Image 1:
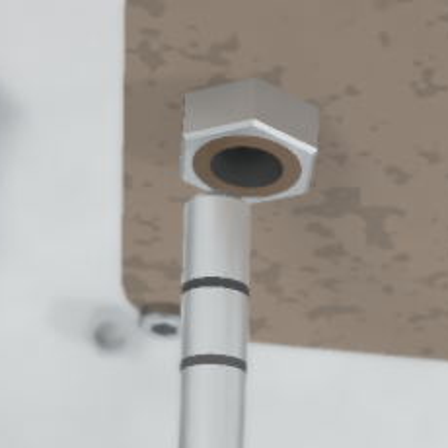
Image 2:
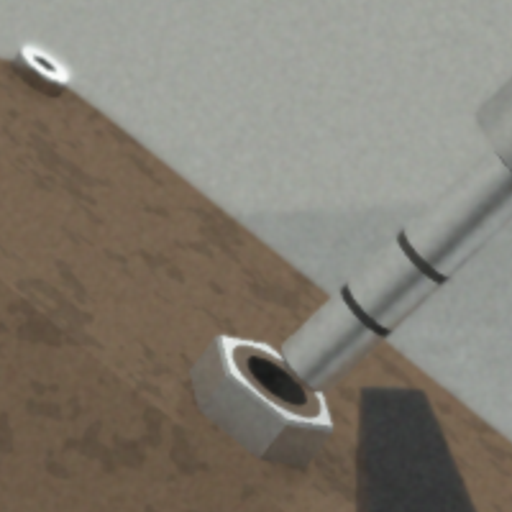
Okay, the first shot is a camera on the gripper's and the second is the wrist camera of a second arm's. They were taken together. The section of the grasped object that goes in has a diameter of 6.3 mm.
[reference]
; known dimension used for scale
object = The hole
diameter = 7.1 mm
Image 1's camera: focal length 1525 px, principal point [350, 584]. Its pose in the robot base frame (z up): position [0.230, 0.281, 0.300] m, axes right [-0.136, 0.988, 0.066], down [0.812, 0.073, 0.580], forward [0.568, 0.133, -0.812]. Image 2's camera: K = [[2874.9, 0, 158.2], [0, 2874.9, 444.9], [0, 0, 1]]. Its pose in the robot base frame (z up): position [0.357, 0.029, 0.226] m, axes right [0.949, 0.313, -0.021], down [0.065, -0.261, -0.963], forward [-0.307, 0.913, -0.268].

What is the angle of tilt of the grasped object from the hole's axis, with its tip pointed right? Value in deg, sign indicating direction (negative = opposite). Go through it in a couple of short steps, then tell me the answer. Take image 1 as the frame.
Tip at [217, 199]
20 mm back along its center line: [212, 400]
If it were straight, that would be at [205, 388]
The difference has a component of 7.3 px right
At about 10.78 px/mm, that's 7.3 / 10.78 = 0.7 mm
Its back end leans asin(0.7 / 20) = 2° that way, so its tip points left
So: -2
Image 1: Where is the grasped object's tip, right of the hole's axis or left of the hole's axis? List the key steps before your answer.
Tip at [217, 199], hole at [246, 167]
Gap along the axis ≈ 3.0 mm
Pushed straight in, it lands at [219, 173]
Its miss has a component of 26.7 px left
Scale that way ≈ 10.4 px/mm
Offset = 26.7 / 10.4 = 2.6 mm
So: left
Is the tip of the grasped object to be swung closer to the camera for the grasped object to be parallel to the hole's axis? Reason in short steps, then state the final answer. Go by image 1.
Tip at [217, 199]
20 mm back along its center line: [212, 400]
If it were straight, that would be at [205, 388]
The difference has a component of 13.0 px farther from the camera
At about 4.53 px/mm, that's 13.0 / 4.53 = 2.9 mm
Its back end leans asin(2.9 / 20) = 8° that way, so its tip points closer to the camera
So: no
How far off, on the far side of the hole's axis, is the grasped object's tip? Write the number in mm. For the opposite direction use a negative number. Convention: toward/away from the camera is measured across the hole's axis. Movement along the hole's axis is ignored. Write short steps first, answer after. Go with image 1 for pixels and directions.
Image 1: tip at [217, 199], hole at [246, 167]
Image 2: tip at [299, 374], hole at [276, 381]
Let g be the gap along the axis, d the offset away from image 1's camera, and s the offset to the right in image 1
s ≈ -2.6 mm
In image 1 it looks 3.2 mm out along the axis: 0.84 g + 0.55 d + 0.01 s = 3.2
In image 2 it looks 1.3 mm across the axis (right is positive): 1.0 d + 0.03 s = 1.3
Solving: g = 2.9 mm, d = 1.4 mm
So: 1.4
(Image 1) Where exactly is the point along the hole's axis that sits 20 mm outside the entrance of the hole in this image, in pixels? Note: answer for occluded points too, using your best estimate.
[235, 355]
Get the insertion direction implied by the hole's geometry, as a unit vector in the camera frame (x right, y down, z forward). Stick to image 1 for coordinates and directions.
[0.03, -0.95, 0.31]
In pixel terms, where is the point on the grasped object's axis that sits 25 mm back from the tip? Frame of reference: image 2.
[485, 197]
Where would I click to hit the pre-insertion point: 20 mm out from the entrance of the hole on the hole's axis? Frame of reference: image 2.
[398, 223]
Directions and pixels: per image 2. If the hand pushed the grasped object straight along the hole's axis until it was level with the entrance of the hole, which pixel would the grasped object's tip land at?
[281, 397]
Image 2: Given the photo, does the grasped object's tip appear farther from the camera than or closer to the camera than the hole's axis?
closer
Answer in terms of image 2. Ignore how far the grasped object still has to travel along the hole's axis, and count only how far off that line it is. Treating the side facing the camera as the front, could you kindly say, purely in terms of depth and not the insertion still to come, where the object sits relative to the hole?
In front of it
